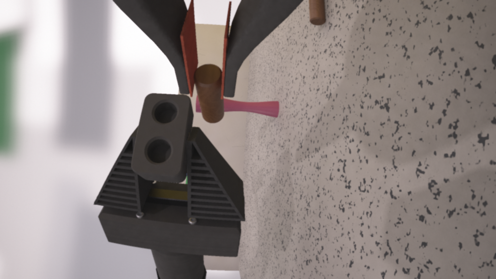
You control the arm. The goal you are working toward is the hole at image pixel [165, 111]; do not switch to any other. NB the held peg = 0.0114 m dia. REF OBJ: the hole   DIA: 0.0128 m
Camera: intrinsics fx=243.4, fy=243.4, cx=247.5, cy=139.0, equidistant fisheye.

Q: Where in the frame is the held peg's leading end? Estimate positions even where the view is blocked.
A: [213, 113]
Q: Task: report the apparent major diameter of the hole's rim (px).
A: 24 px
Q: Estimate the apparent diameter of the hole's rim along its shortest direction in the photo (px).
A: 21 px
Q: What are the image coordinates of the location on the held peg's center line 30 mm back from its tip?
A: [208, 81]
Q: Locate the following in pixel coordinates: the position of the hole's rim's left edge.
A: [153, 114]
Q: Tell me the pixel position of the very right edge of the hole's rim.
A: [176, 108]
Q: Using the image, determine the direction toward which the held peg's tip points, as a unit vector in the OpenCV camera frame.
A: [-0.07, 0.35, 0.94]
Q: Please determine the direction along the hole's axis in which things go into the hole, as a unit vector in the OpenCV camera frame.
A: [-0.12, 0.34, 0.93]
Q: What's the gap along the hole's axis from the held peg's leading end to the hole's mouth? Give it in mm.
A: 3.6 mm
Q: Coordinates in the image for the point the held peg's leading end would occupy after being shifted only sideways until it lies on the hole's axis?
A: [163, 108]
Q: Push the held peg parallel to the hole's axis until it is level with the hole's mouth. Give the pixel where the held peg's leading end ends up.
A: [213, 116]
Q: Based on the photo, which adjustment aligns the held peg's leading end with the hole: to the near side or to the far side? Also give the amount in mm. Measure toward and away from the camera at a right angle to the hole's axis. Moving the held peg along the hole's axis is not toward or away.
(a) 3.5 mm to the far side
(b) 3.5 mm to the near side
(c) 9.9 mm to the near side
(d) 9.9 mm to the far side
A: d
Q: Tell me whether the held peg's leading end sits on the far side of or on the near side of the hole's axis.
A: Near side
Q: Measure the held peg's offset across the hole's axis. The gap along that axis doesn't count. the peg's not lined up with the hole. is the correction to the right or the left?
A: to the left
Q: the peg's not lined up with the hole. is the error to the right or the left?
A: to the right
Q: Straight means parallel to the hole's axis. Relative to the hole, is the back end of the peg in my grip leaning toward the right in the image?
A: No
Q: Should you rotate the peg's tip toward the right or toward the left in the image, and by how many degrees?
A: Toward the left, 3°
